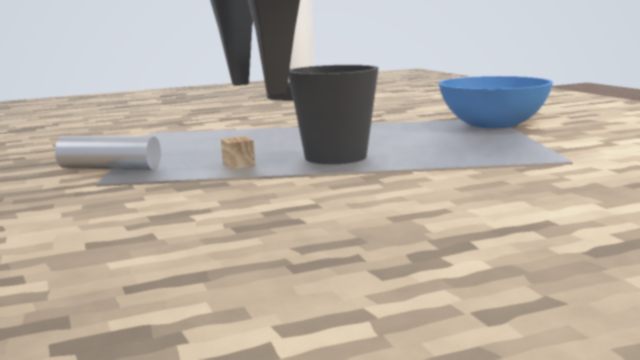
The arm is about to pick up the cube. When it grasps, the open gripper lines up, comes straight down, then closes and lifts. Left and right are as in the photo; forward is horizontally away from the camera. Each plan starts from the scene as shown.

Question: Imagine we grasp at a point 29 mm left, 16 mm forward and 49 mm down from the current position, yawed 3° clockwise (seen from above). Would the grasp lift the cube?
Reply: No.

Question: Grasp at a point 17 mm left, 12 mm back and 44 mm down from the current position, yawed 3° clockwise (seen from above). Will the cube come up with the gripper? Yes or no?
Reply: Yes

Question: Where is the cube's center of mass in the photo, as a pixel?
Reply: [237, 152]
